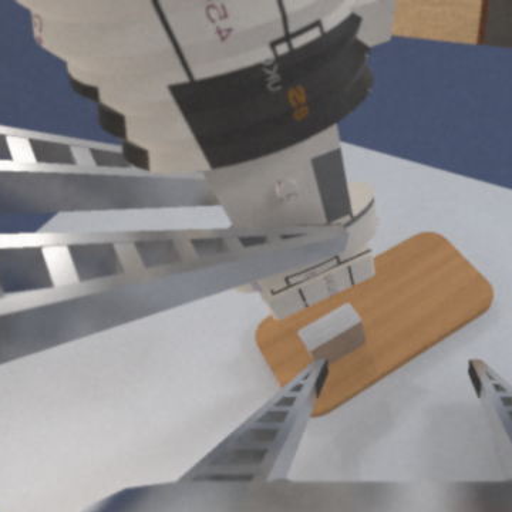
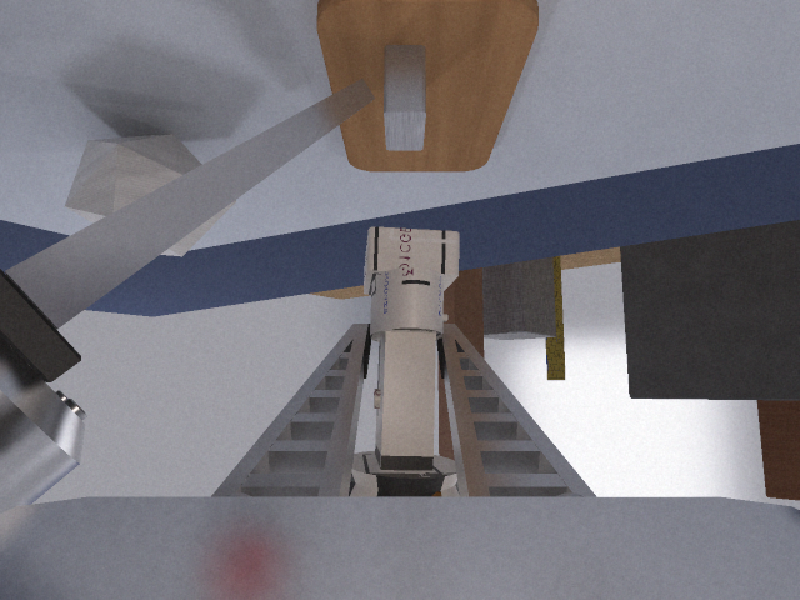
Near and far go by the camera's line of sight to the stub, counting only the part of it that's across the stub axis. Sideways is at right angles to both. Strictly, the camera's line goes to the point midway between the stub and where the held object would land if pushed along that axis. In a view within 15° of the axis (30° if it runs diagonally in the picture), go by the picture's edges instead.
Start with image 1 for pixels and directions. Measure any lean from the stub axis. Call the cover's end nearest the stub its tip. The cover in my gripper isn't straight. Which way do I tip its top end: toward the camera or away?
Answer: Away from the camera.
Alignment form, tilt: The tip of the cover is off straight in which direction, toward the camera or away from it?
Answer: The tip is off straight by 2° away from the camera.
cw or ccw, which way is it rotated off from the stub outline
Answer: cw
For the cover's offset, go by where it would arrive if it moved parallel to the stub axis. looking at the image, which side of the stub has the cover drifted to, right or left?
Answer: right
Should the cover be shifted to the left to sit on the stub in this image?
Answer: Yes
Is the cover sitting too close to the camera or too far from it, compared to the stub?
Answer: Too far
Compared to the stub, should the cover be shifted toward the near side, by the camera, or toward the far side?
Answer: Toward the near side, 1 mm.
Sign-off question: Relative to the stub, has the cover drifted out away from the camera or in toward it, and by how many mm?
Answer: Out away from the camera, 1 mm
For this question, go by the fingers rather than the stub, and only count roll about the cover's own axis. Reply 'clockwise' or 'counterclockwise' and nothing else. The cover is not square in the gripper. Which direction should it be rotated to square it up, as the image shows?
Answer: counterclockwise
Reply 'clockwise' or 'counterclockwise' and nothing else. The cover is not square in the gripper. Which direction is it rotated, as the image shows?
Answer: clockwise
